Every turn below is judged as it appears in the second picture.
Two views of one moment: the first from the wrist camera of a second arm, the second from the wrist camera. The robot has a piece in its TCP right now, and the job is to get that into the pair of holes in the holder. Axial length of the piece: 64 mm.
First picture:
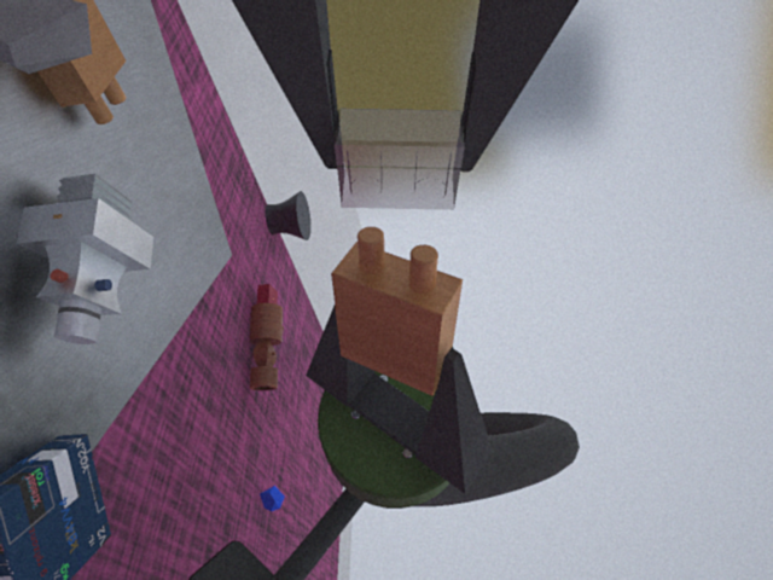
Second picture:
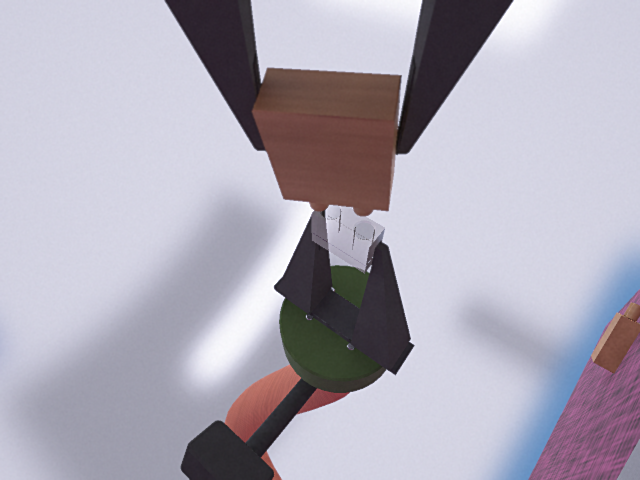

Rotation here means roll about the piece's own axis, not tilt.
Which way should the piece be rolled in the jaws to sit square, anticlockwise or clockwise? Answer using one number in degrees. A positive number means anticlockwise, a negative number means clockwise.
+9

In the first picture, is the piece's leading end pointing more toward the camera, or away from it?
toward

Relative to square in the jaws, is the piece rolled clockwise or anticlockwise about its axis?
clockwise
